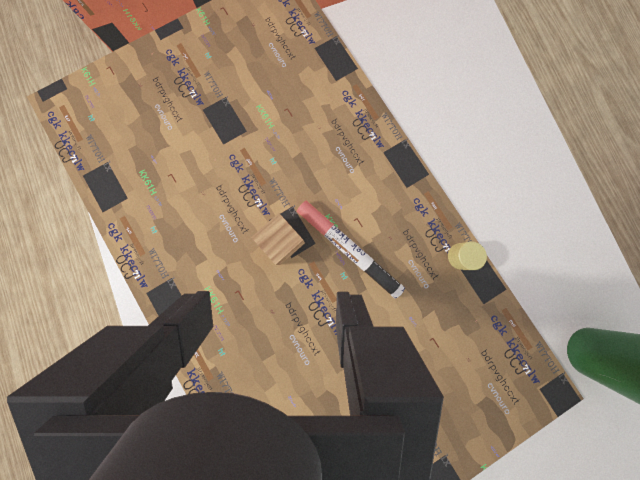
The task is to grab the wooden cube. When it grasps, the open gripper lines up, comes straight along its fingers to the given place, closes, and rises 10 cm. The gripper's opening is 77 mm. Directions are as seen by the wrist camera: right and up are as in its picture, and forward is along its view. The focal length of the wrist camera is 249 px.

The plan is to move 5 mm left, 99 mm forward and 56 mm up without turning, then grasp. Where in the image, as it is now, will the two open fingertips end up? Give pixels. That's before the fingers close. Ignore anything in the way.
(249, 227) and (325, 228)

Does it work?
Yes.
